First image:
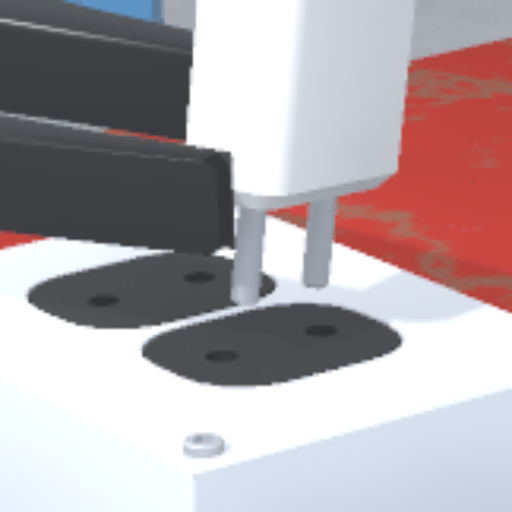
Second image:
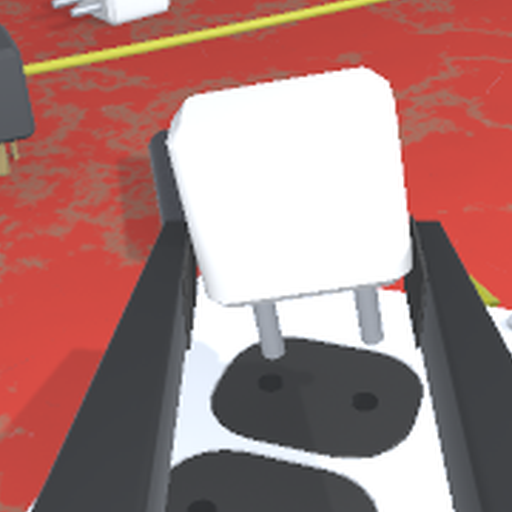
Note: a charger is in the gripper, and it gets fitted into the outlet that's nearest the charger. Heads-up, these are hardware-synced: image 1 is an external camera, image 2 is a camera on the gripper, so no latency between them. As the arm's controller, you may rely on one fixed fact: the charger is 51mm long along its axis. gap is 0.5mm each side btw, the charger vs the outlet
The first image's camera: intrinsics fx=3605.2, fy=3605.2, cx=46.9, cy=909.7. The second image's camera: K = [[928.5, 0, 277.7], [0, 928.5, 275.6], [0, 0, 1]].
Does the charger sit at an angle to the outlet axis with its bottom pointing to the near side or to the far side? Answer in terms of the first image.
near side
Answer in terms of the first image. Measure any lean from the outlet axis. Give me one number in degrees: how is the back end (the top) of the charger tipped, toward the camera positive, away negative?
-5°
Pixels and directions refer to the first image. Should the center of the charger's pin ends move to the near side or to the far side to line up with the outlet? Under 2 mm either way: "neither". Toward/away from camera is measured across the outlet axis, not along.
far side
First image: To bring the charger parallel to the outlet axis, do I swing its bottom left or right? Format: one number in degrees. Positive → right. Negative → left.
6
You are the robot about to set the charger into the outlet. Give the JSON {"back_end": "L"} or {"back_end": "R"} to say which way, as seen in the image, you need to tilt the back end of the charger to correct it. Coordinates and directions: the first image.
{"back_end": "L"}
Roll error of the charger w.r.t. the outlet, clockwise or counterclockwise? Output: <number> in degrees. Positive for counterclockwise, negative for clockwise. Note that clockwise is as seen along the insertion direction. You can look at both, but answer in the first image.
19
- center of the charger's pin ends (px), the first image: (280, 294)
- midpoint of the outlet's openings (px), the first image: (272, 343)
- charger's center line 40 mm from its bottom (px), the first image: (304, 34)
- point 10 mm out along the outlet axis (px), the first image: (271, 282)
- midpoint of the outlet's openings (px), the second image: (316, 392)
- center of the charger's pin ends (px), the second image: (323, 347)
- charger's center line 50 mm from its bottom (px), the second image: (277, 103)
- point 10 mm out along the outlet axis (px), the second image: (316, 351)
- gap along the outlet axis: 8.9 mm
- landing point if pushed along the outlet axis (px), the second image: (323, 382)
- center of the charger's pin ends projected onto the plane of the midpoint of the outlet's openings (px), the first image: (280, 349)
